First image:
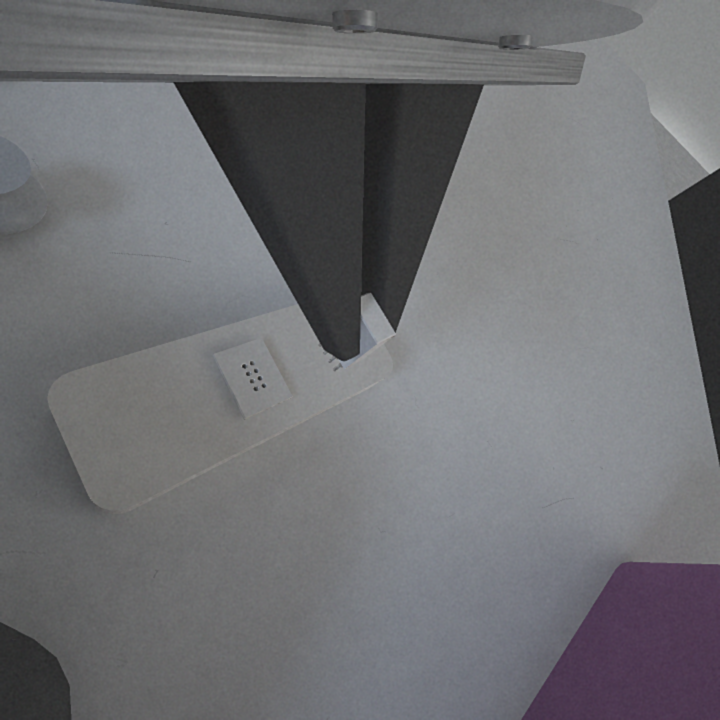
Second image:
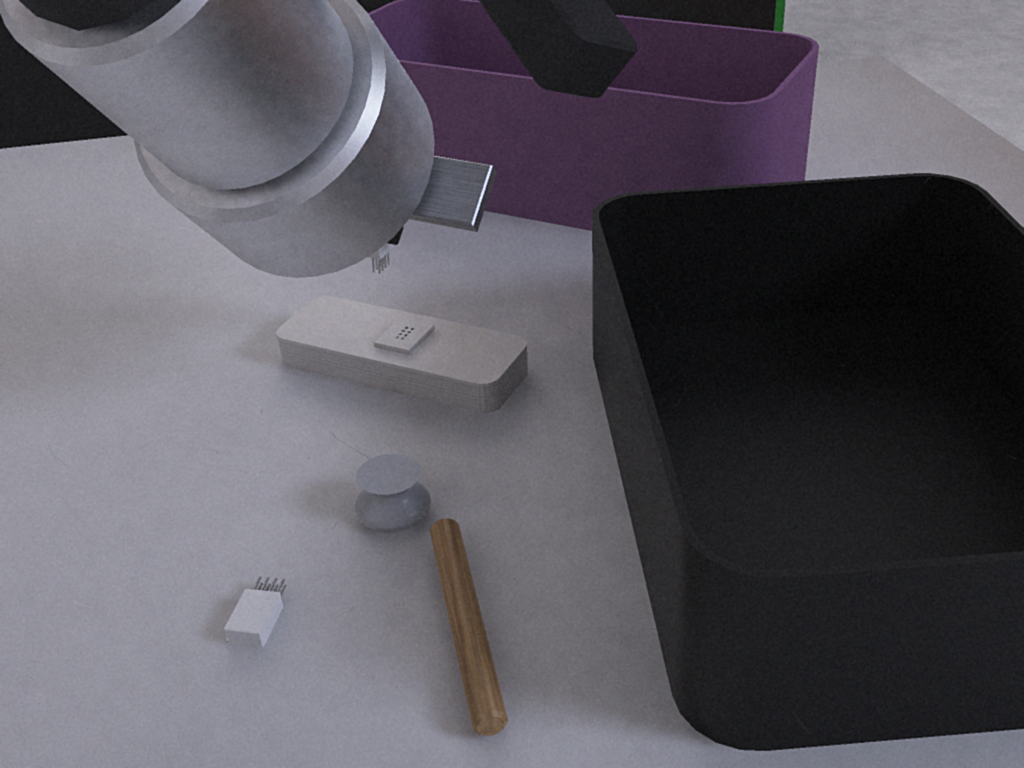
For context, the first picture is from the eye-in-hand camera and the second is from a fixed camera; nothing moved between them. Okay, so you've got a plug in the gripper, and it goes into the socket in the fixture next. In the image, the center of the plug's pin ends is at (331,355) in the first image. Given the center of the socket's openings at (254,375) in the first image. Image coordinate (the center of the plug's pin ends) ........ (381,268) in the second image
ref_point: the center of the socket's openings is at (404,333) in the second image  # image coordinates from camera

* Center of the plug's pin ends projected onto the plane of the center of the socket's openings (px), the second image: (387,317)
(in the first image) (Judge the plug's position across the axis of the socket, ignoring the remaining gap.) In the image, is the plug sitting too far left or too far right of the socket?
Right
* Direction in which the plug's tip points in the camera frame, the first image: [-0.45, 0.34, 0.82]
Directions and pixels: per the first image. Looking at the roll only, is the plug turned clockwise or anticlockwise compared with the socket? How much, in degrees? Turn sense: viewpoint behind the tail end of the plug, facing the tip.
Anticlockwise, 3°
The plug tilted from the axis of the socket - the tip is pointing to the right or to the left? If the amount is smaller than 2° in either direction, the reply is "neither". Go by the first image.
neither
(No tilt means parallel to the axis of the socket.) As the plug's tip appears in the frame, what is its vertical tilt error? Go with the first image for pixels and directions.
Tip tilted up
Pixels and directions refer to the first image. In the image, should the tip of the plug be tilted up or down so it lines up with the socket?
down
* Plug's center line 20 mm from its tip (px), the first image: (365,324)
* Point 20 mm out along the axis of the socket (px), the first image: (274,349)
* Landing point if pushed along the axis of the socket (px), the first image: (300,383)
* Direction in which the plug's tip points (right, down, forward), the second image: [0.00, 0.83, 0.55]
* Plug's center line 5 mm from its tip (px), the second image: (380,257)
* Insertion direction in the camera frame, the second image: [0.04, 0.83, 0.55]
